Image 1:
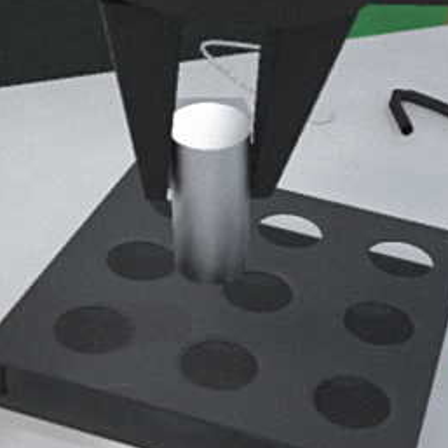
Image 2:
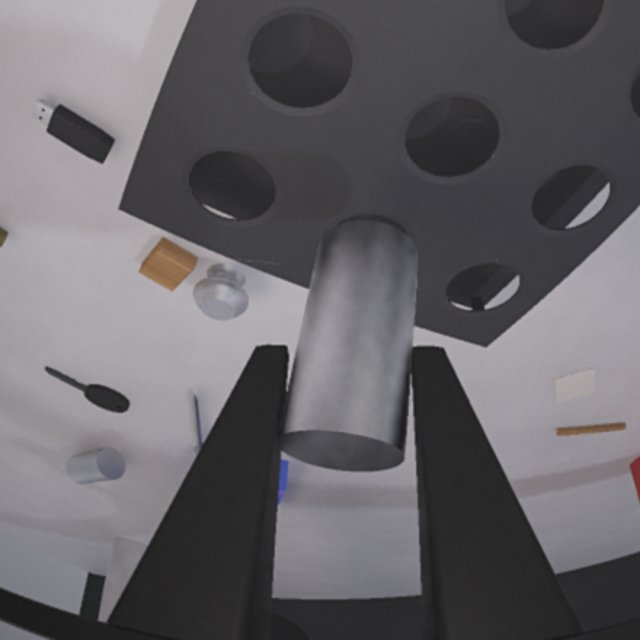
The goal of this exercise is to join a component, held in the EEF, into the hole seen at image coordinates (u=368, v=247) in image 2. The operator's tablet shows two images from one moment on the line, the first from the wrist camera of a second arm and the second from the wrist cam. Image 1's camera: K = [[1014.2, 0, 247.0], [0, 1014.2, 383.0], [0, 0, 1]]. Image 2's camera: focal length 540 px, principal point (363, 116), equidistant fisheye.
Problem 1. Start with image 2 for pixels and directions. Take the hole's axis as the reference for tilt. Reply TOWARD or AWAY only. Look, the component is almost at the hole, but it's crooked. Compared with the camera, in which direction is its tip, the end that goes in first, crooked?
TOWARD
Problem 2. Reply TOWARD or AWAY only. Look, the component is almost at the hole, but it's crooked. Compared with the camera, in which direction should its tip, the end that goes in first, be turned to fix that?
AWAY
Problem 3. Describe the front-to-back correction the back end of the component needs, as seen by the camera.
Leaning toward the camera
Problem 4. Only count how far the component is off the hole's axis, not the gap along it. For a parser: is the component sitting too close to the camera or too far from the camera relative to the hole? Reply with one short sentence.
It is too close to the camera.
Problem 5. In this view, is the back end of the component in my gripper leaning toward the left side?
Yes
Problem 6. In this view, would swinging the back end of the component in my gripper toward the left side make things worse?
Yes
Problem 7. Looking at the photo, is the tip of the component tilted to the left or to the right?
To the right.
